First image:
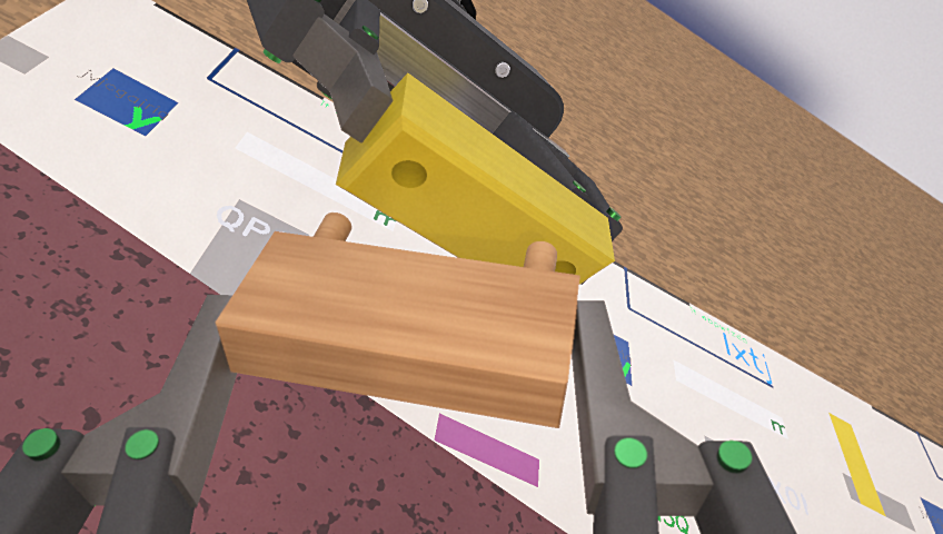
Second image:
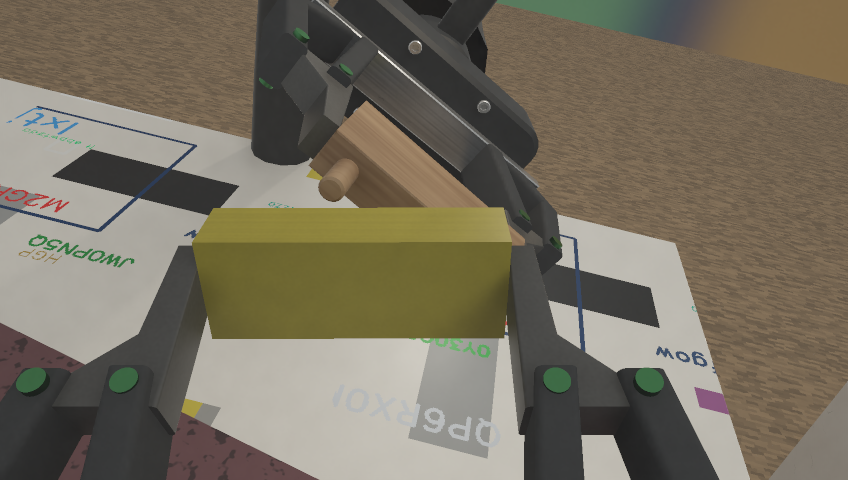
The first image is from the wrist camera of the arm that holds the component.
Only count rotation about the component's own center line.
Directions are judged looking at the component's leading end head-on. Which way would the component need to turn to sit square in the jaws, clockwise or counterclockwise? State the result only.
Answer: Clockwise

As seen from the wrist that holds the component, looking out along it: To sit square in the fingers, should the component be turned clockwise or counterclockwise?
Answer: Counterclockwise

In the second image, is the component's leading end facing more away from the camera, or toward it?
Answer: Toward
